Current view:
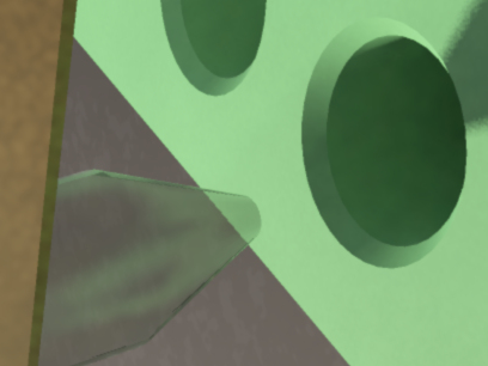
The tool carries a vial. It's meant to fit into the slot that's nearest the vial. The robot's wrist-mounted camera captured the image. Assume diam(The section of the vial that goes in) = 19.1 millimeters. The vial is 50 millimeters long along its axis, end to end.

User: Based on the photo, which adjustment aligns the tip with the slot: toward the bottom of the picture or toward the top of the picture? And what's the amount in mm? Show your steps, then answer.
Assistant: Tip at (247, 217), slot at (375, 146)
Gap along the axis ≈ 13.1 mm
Pushed straight in, it lands at (349, 195)
Its miss has a component of 42.5 px toward the bottom of the picture
Scale that way ≈ 9.23 px/mm
Offset = 42.5 / 9.23 = 4.6 mm
Answer: 4.6 mm up
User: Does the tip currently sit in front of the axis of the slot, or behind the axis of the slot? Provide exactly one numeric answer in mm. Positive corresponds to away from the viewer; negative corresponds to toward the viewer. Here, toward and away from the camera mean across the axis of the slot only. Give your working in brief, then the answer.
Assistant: Tip at (247, 217), slot at (375, 146)
Gap along the axis ≈ 13.1 mm
Pushed straight in, it lands at (349, 195)
Its miss has a component of 33.0 px away from the viewer
Scale that way ≈ 5.91 px/mm
Offset = 33.0 / 5.91 = 5.6 mm
Answer: 5.6
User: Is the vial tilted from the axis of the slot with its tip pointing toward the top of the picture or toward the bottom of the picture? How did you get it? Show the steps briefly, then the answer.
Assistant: Tip at (247, 217)
20 mm back along its center line: (87, 267)
If it were straight, that would be at (79, 252)
The difference has a component of 16.0 px toward the bottom of the picture
At about 9.69 px/mm, that's 16.0 / 9.69 = 1.7 mm
Its back end leans asin(1.7 / 20) = 5° that way, so its tip points toward the top of the picture
Answer: up
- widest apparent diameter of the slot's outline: 212 px
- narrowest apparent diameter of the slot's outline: 138 px
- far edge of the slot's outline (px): (313, 161)
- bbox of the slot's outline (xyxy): [311, 38, 450, 250]
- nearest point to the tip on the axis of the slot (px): (268, 168)
